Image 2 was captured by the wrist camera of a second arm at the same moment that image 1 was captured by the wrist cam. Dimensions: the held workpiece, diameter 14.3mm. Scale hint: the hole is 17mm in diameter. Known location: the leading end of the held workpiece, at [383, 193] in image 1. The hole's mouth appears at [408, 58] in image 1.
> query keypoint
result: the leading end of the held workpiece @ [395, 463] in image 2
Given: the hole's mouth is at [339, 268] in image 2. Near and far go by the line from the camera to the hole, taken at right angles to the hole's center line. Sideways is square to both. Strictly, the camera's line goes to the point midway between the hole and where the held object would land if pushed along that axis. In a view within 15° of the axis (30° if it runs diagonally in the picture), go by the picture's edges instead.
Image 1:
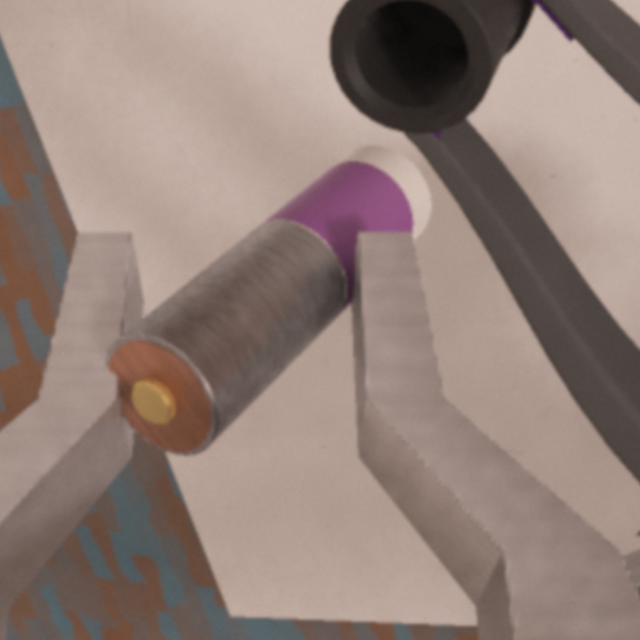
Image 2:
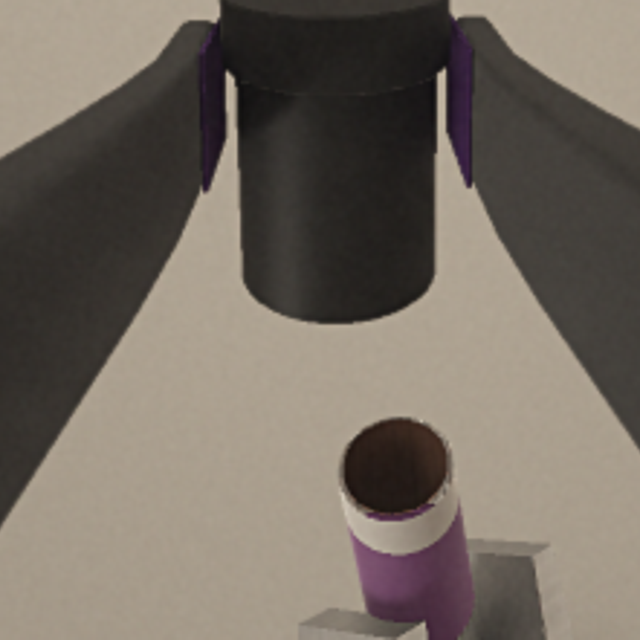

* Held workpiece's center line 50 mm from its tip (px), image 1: [157, 397]
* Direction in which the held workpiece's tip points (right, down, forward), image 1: [0.52, -0.37, 0.77]
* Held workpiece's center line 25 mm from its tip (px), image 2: [421, 604]
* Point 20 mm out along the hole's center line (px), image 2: [341, 408]
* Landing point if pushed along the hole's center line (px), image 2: [394, 310]
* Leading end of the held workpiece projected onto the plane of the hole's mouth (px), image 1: [418, 129]
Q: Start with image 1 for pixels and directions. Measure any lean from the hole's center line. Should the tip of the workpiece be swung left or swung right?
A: It should be swung left.
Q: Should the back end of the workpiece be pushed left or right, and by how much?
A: Right, 11°
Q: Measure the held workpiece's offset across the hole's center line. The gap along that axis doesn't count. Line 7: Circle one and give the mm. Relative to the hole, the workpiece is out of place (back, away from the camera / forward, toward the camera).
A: Back, away from the camera, 9 mm
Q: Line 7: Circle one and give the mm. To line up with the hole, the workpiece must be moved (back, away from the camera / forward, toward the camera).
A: Forward, toward the camera, 9 mm
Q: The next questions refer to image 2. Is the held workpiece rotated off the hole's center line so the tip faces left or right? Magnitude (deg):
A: Left, 8°
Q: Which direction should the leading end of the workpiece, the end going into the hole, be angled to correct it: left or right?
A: right
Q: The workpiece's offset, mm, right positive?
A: 7 mm
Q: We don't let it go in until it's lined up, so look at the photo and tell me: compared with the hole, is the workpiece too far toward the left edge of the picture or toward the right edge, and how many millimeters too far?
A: Toward the right edge, 7 mm
